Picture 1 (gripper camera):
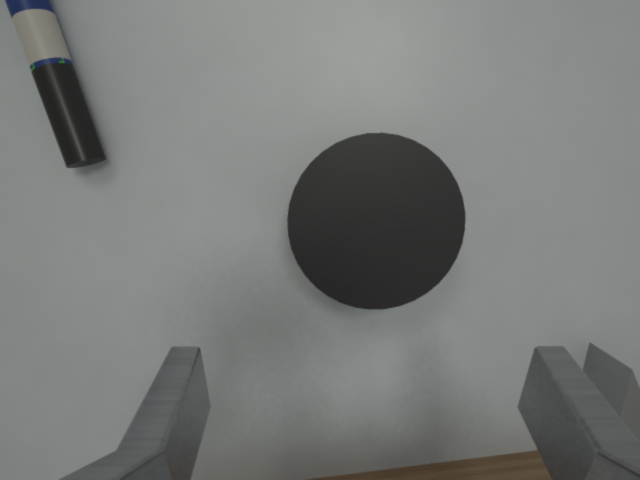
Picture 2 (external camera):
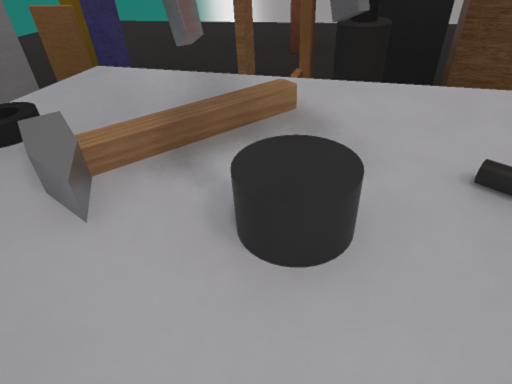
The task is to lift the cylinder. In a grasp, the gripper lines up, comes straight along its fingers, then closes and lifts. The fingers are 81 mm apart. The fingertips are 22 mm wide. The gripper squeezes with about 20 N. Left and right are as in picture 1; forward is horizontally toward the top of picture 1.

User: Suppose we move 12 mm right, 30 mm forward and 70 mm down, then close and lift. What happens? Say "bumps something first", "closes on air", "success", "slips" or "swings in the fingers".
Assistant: success

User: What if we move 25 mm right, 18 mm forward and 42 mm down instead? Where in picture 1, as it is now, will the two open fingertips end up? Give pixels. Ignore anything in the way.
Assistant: (310, 274) and (548, 274)

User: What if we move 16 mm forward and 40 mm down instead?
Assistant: (235, 280) and (475, 279)
